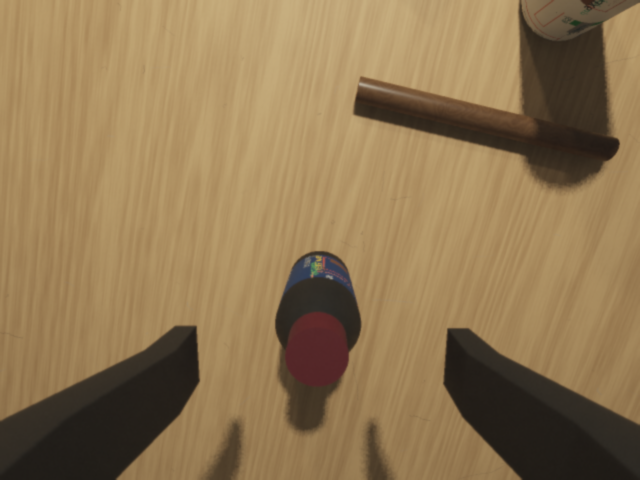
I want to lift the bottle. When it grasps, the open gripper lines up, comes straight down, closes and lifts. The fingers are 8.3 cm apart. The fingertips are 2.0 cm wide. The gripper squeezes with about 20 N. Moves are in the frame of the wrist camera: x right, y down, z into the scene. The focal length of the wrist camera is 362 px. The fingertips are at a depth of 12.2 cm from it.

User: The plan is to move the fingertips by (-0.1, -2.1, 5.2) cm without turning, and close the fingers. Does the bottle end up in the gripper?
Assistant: No.
